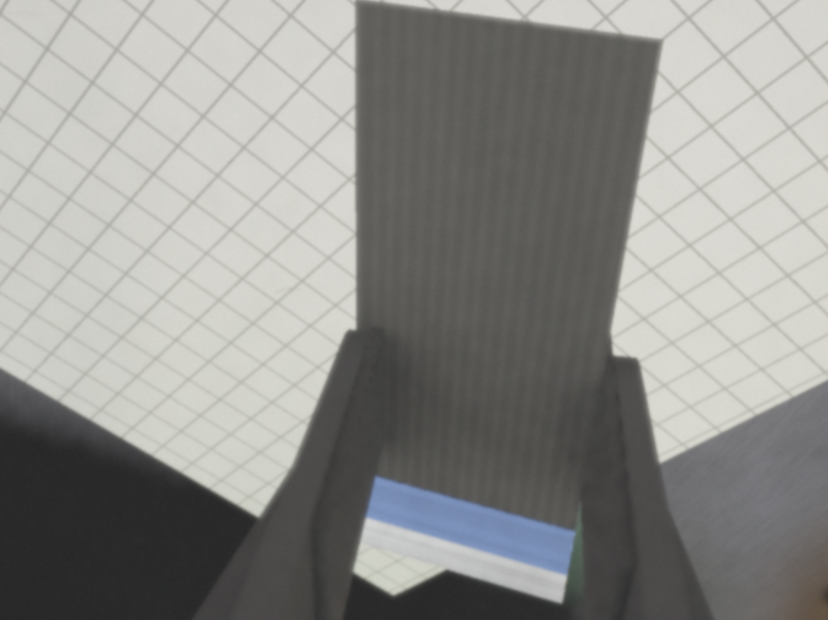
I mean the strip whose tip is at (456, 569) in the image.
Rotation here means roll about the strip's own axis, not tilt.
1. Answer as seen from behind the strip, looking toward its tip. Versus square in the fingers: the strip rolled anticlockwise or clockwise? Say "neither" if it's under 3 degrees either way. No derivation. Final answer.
clockwise

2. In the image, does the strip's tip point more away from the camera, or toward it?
away
